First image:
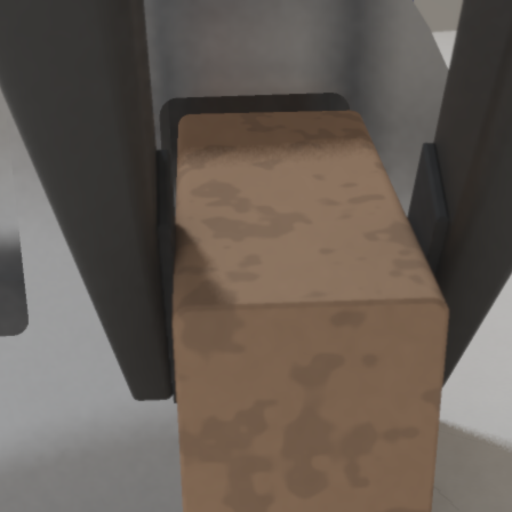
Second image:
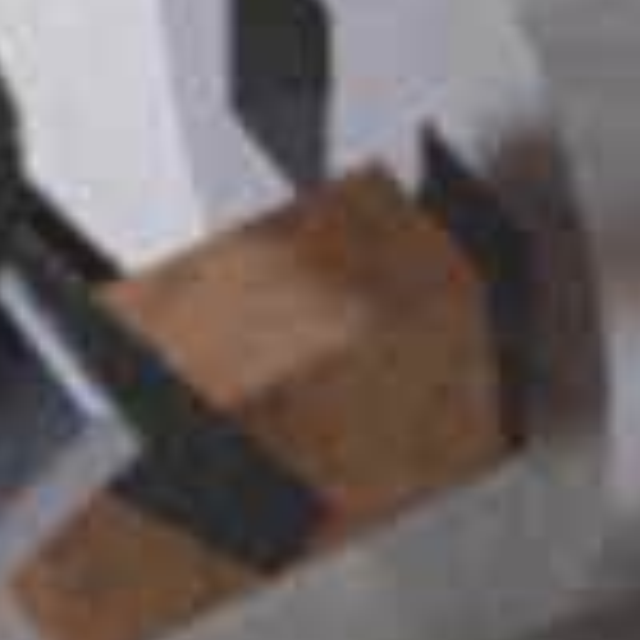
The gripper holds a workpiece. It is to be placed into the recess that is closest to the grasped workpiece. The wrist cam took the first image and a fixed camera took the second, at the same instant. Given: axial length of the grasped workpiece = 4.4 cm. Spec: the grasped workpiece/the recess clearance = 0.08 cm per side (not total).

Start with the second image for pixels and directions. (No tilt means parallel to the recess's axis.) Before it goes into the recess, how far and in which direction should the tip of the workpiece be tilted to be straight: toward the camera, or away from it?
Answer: 6° away from the camera
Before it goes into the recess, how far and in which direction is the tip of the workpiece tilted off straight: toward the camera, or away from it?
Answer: 6° toward the camera
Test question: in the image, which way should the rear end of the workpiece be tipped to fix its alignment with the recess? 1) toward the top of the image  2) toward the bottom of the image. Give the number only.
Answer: 1
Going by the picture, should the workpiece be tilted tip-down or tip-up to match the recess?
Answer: tip-down
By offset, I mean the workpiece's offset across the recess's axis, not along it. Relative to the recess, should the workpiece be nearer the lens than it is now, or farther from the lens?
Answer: Farther
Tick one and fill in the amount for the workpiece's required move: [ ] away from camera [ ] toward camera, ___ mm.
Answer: Away from camera, 1 mm
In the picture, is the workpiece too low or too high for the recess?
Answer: It's too low in the picture.
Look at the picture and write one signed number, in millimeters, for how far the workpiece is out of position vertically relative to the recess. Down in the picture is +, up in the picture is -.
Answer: +1 mm
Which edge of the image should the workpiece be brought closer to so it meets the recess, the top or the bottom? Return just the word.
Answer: top
